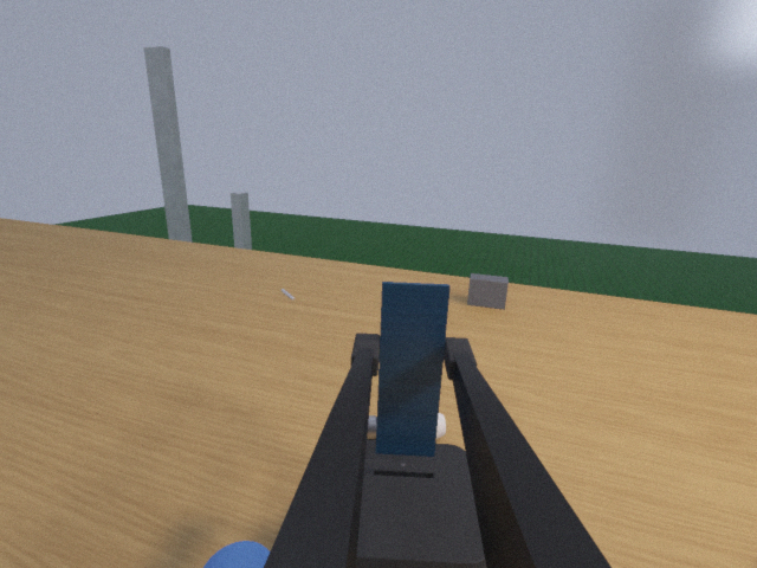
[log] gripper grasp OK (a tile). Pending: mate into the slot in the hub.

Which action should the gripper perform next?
It's lined up and straight, so guide it straight in.
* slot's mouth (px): (403, 473)
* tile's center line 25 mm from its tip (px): (408, 404)
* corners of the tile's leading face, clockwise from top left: (375, 450), (434, 453), (434, 457), (375, 454)
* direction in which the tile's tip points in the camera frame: [-0.03, 0.95, 0.32]
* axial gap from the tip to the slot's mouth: 10.5 mm
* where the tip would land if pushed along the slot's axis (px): (403, 473)
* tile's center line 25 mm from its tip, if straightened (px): (407, 404)
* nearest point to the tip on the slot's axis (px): (404, 453)
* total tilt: 0 degrees
